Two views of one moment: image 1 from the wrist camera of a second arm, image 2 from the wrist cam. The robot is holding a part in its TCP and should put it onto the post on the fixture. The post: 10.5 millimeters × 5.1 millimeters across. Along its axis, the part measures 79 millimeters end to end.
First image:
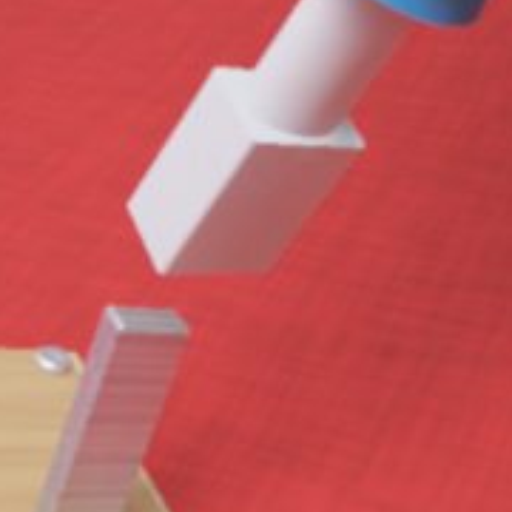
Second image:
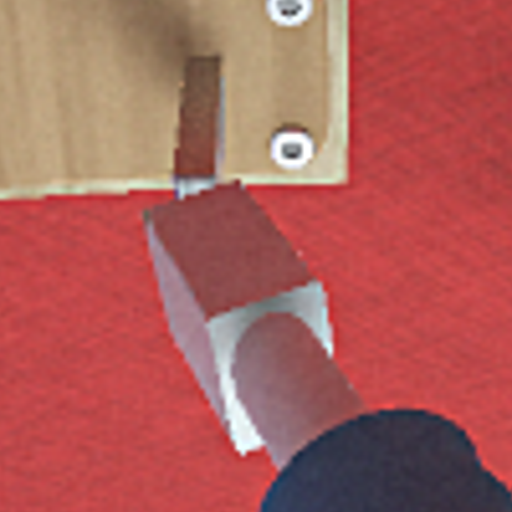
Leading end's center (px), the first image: (198, 239)
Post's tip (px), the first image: (149, 317)
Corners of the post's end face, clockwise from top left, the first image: (107, 305), (176, 308), (190, 328), (121, 325)
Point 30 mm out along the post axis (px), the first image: (225, 108)
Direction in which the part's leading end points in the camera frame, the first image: [-0.48, 0.67, 0.57]
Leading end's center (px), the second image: (204, 256)
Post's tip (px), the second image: (195, 215)
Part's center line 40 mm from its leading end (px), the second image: (343, 472)
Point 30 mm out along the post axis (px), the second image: (184, 362)
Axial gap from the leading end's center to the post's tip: 12.8 mm
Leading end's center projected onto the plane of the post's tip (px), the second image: (208, 201)
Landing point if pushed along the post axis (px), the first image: (166, 324)

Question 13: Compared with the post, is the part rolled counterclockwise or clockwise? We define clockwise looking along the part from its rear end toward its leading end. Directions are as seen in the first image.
Counterclockwise

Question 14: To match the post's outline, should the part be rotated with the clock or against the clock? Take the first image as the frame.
with

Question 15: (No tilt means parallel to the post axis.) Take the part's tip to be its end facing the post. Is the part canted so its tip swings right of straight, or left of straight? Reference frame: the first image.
Left

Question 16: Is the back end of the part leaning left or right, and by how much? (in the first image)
Right, 12°

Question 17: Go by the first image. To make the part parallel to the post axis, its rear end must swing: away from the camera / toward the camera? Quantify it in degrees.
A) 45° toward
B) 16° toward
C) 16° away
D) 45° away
C

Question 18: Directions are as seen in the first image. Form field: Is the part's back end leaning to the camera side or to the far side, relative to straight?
The back end leans 16° to the camera side.
